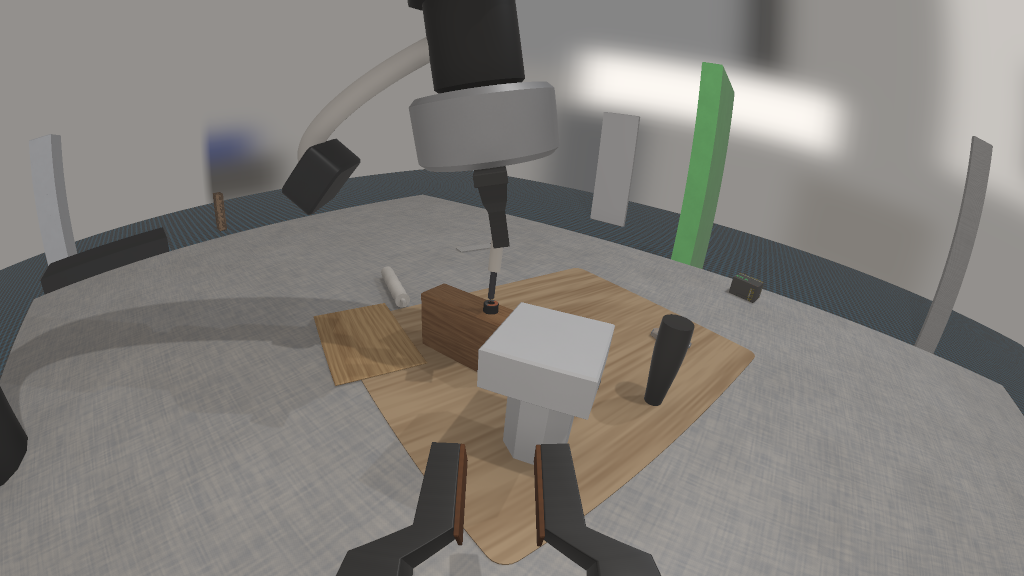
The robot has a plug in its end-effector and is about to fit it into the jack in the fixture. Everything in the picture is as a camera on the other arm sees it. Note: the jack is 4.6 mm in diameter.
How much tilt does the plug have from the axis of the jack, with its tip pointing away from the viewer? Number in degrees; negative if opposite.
-5
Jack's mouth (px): (491, 302)
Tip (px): (490, 298)
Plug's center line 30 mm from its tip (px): (496, 250)
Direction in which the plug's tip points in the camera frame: [-0.12, 0.94, 0.32]
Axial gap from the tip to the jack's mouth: 2 mm
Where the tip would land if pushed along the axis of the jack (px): (490, 301)
